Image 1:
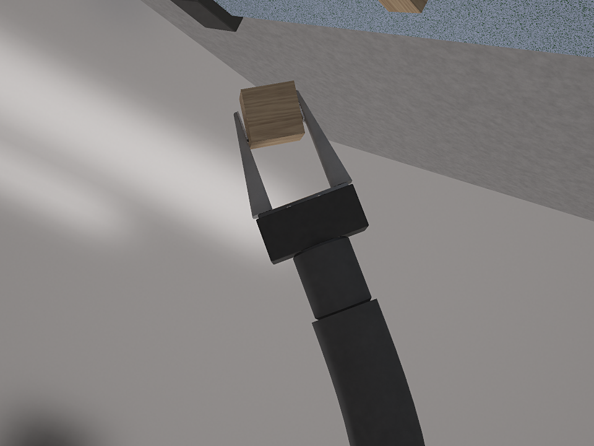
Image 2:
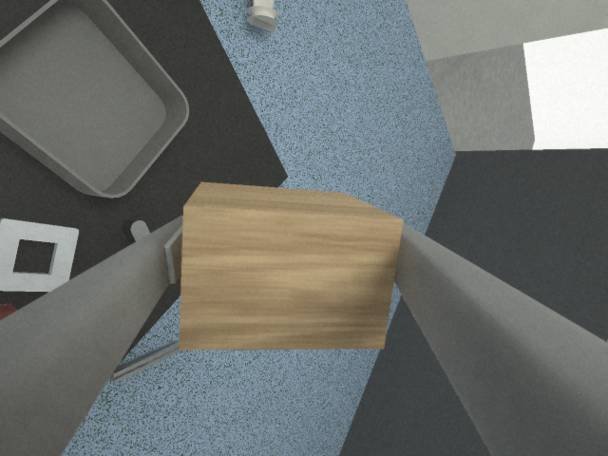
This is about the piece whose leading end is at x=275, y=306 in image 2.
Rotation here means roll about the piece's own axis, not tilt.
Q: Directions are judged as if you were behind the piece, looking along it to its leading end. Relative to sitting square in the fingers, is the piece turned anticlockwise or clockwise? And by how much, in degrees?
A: 8.6° anticlockwise
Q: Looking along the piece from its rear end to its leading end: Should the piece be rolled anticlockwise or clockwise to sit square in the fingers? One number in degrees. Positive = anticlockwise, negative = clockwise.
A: -8.6
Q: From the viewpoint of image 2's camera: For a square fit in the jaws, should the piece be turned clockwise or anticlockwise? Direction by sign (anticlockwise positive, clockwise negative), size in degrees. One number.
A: -8.6
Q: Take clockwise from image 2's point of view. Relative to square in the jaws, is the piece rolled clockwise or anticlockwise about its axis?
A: Anticlockwise
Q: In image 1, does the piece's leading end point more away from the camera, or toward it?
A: Toward
